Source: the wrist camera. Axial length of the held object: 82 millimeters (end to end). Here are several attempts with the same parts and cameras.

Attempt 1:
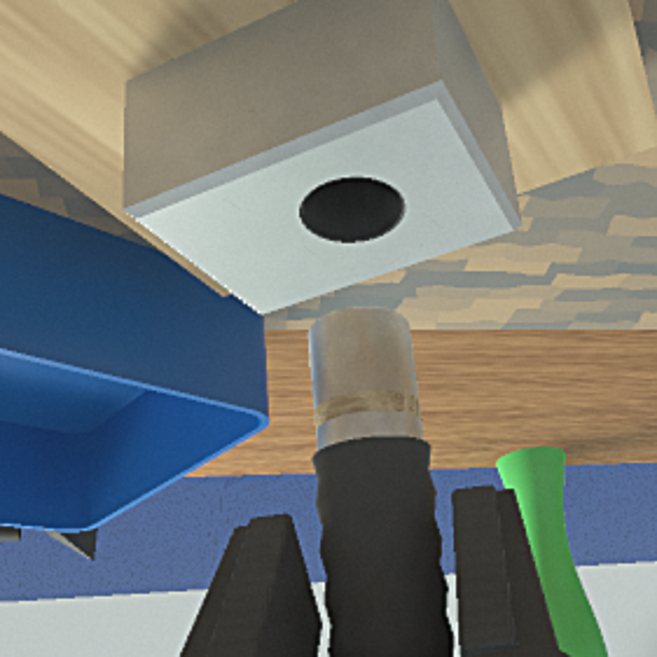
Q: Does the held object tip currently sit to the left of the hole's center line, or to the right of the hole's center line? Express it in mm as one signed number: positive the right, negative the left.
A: -1.0
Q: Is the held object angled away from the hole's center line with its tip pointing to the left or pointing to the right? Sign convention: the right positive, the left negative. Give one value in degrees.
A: 0
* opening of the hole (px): [352, 211]
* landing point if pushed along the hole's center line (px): [346, 202]

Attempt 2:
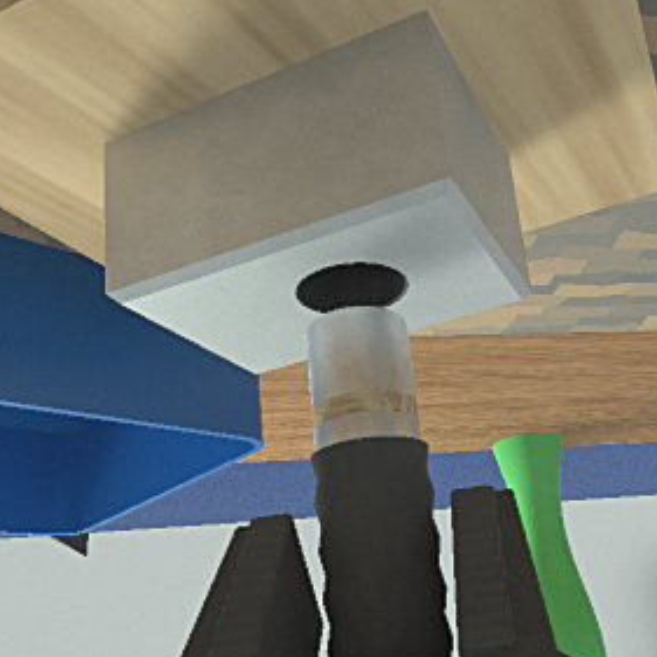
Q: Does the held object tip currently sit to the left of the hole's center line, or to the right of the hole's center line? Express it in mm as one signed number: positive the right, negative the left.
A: 0.0
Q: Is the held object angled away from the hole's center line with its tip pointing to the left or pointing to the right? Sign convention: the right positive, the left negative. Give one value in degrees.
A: 0
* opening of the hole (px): [352, 290]
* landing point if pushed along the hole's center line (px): [352, 290]
